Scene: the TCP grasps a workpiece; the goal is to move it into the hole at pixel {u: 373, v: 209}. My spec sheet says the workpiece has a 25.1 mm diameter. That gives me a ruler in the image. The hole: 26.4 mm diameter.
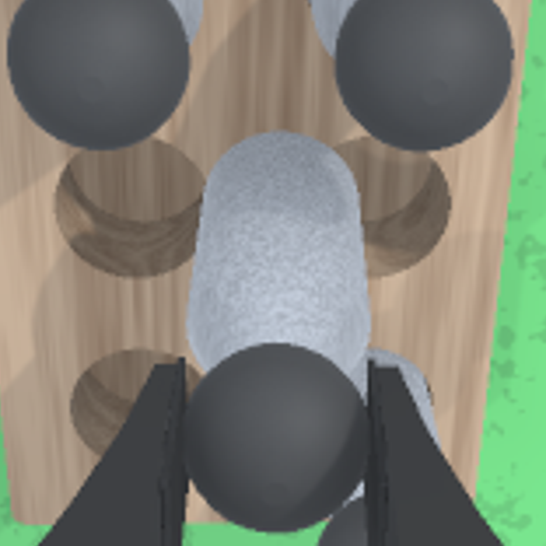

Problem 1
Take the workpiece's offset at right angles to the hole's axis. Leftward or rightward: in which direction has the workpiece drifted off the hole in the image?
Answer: Leftward
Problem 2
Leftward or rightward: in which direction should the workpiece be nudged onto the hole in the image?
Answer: Rightward
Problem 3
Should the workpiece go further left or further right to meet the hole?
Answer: right
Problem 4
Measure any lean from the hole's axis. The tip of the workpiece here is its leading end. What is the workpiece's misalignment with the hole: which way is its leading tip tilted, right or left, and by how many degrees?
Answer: Right, 2.5 degrees
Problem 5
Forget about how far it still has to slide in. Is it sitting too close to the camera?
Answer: Yes
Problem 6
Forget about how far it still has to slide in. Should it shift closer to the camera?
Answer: No
